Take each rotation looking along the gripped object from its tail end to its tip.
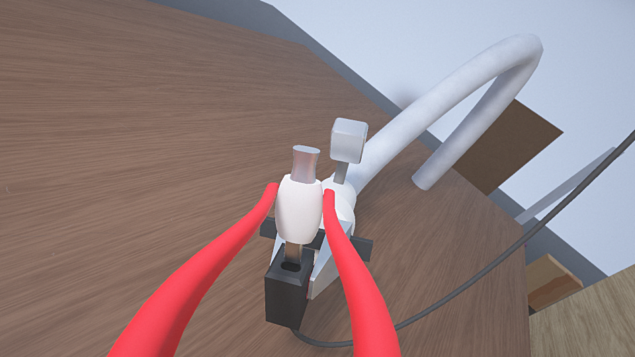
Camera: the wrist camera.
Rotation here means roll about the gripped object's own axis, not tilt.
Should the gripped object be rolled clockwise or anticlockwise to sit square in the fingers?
anticlockwise
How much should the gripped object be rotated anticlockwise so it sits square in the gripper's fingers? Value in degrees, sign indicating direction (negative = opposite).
8
